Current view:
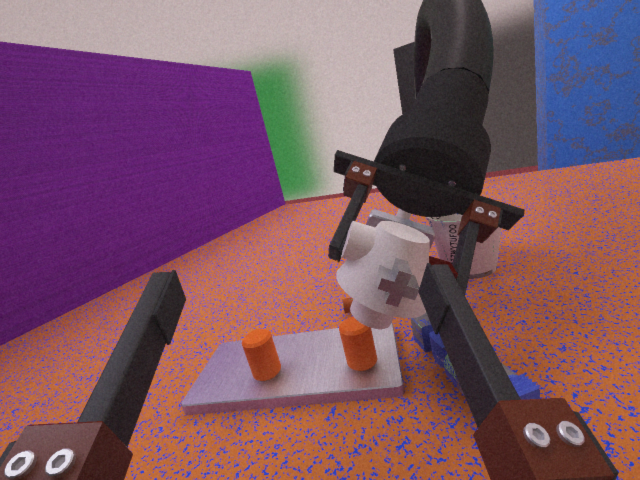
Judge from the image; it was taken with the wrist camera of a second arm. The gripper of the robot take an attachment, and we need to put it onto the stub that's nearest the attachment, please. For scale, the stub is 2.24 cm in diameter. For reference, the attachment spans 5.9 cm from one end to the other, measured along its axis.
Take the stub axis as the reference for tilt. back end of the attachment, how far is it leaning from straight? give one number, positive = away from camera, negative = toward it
-5°
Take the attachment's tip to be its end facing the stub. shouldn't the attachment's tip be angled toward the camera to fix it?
yes
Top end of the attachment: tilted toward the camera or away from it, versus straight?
Toward
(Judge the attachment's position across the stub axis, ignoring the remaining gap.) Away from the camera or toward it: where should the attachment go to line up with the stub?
Away from it
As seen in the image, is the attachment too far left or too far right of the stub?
Too far right
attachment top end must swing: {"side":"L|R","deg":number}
{"side":"L","deg":28}
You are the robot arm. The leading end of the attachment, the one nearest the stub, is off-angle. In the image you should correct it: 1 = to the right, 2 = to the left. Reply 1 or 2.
1
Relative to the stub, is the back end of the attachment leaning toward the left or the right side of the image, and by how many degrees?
Toward the right side, 28 degrees
